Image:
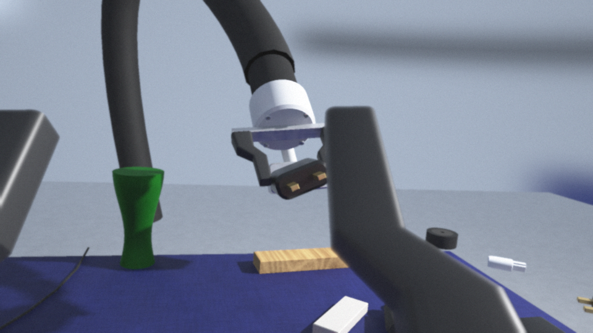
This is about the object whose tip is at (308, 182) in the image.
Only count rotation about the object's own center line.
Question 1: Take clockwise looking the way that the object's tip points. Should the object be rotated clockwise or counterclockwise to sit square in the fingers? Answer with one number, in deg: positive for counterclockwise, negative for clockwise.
17
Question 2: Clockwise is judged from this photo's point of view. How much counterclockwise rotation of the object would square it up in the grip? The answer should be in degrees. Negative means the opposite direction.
-17
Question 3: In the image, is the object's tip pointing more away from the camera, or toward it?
toward
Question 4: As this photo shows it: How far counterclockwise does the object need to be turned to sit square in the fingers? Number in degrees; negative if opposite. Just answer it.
-17
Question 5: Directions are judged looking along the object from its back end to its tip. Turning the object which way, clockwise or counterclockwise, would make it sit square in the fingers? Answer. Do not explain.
counterclockwise
